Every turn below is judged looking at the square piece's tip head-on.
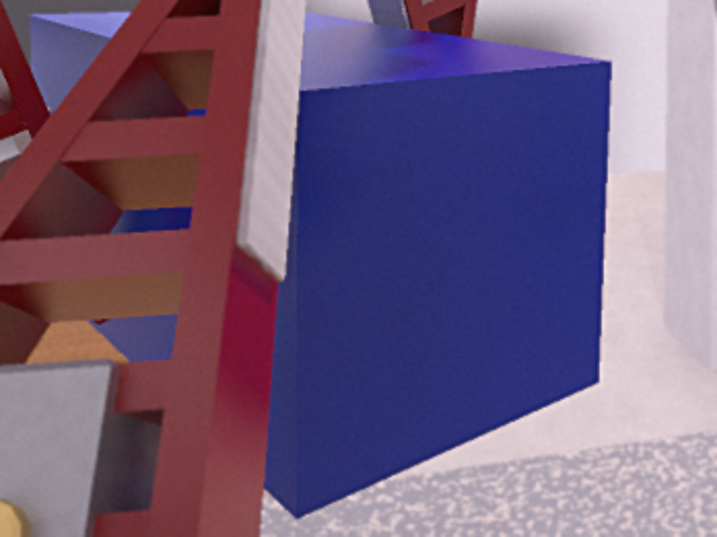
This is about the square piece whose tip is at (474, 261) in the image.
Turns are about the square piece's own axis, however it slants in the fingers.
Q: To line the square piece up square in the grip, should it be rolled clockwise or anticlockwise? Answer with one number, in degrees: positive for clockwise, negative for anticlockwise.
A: -19.0
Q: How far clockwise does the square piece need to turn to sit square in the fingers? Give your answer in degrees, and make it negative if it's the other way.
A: -19.0
